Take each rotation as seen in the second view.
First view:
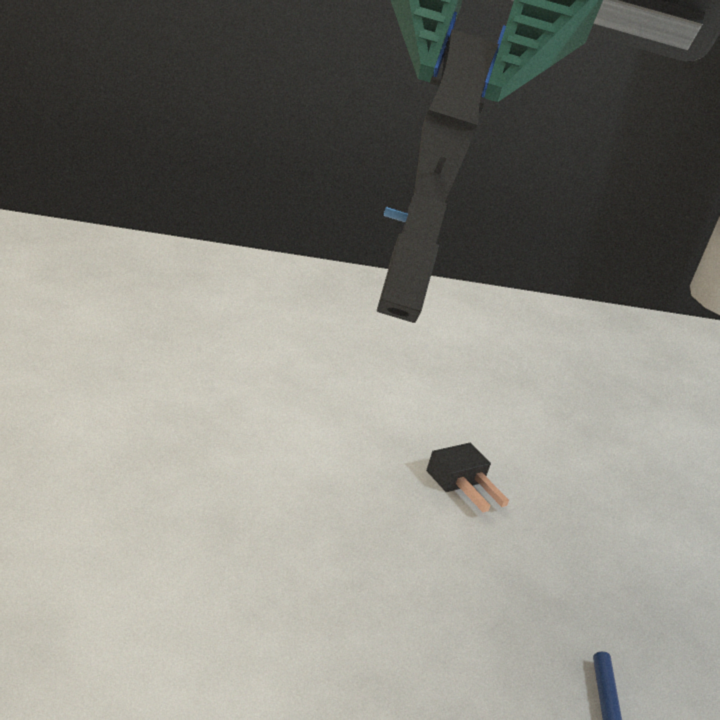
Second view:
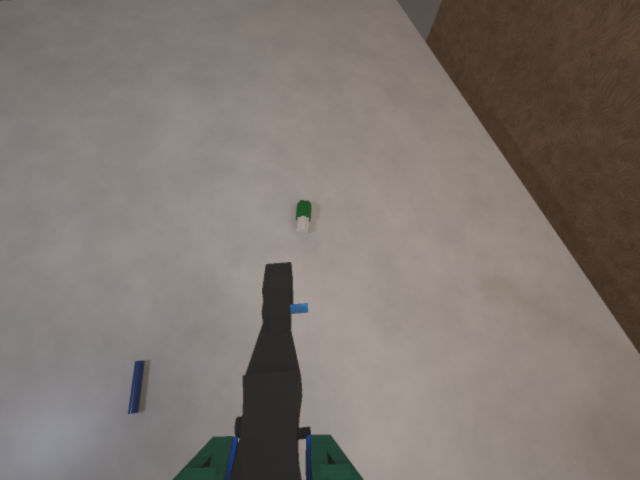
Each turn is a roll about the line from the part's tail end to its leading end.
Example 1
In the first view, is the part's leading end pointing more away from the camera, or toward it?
Toward

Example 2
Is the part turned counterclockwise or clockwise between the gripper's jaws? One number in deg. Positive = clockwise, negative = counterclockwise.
-5
